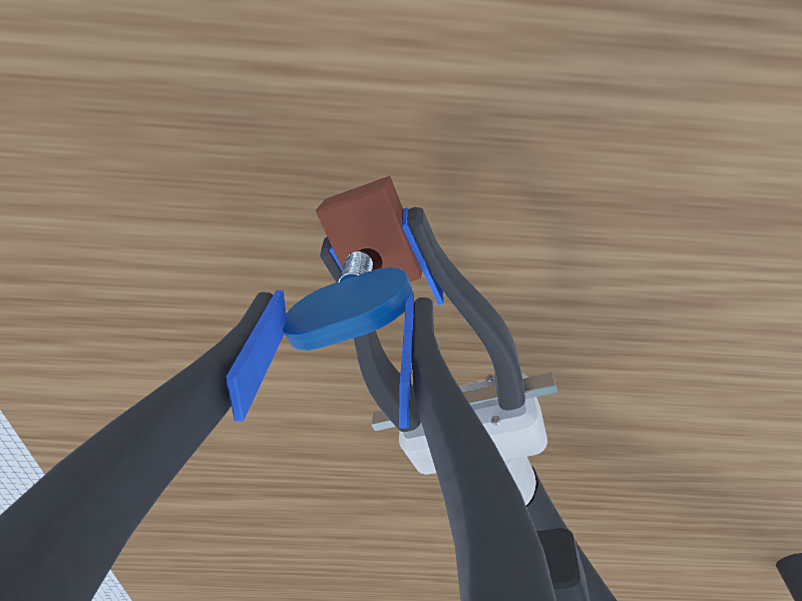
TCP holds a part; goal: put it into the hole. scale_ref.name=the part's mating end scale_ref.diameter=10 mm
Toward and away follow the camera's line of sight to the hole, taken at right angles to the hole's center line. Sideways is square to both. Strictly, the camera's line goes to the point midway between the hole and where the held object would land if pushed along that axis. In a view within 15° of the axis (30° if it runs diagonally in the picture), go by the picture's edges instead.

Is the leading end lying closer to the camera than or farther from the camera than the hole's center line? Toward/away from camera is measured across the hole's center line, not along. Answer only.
Closer
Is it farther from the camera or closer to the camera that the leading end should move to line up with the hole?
Farther
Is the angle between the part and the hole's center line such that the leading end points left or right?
Left
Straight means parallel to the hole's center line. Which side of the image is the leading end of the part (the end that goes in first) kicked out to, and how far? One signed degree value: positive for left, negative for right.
4°
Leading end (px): [359, 263]
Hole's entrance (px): [368, 261]
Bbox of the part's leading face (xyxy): [345, 250, 372, 275]
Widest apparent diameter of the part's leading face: 27 px
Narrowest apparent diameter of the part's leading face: 24 px
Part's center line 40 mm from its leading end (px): [342, 321]
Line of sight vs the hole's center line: 26°
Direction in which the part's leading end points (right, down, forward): [0.04, -0.48, 0.88]
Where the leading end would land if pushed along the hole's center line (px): [365, 251]
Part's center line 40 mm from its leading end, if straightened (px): [331, 319]
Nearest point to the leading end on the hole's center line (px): [362, 274]
